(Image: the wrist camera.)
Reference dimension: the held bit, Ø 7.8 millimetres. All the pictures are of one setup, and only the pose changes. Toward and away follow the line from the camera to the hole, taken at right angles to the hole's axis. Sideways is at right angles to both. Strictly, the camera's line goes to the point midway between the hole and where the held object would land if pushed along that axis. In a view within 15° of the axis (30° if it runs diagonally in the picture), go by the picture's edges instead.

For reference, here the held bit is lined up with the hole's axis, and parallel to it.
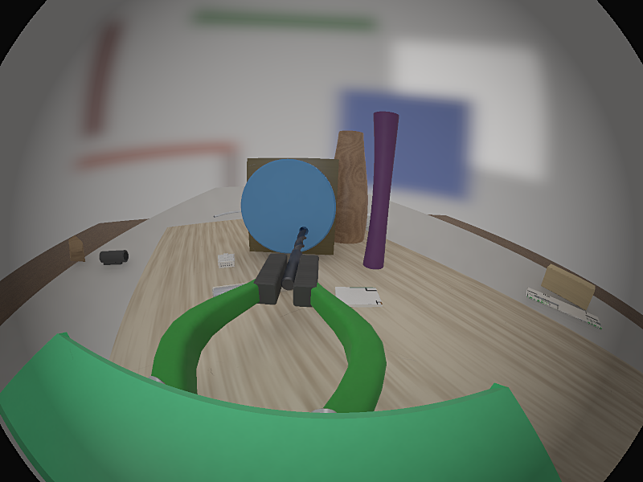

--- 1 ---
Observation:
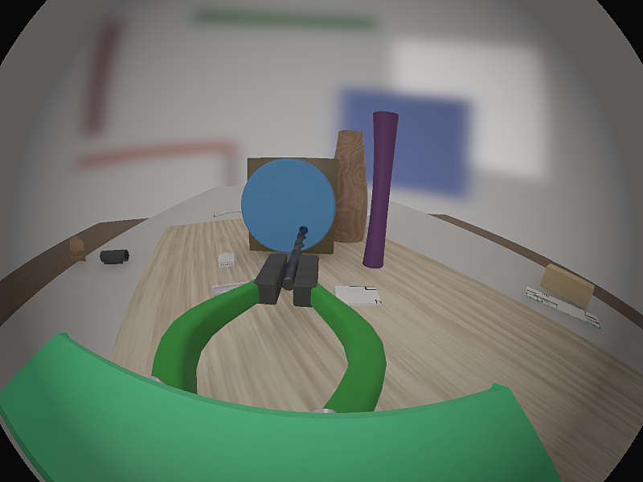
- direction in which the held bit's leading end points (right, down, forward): [0.01, -0.34, 0.94]

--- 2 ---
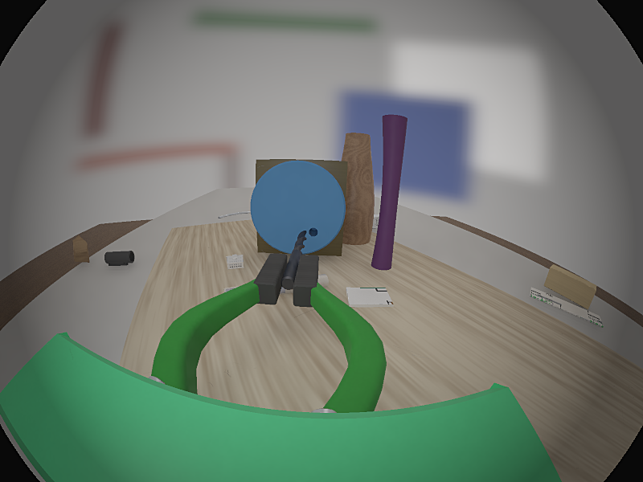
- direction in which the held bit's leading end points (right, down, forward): [0.01, -0.32, 0.95]

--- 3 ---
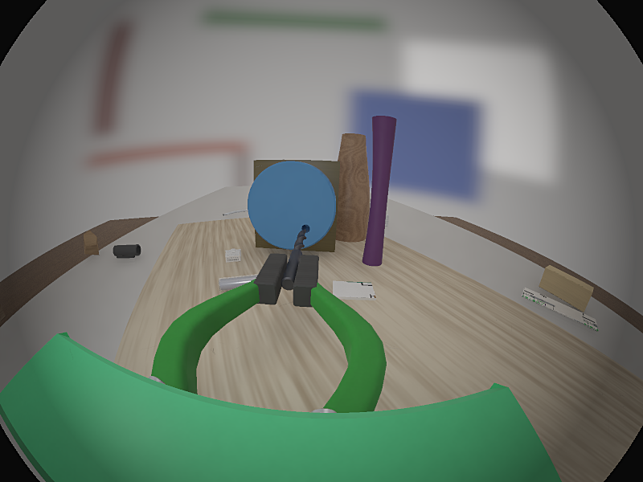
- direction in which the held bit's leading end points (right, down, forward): [0.01, -0.33, 0.94]

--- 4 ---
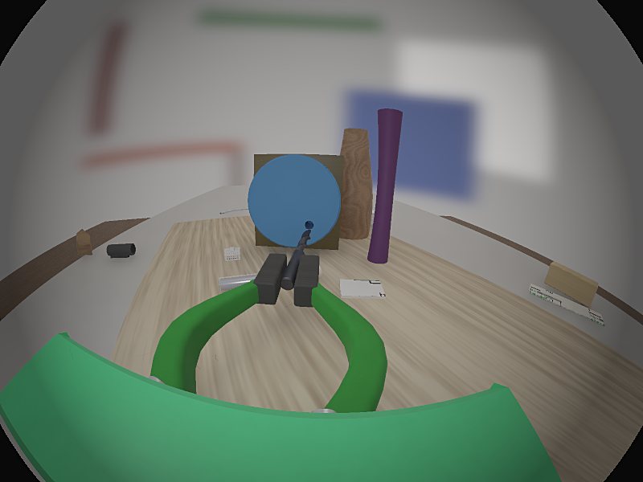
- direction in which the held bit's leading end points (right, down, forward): [0.06, -0.33, 0.94]

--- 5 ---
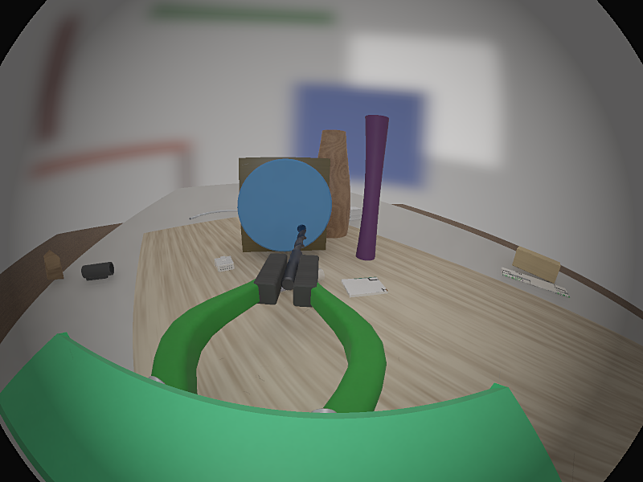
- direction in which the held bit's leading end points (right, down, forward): [0.01, -0.33, 0.94]
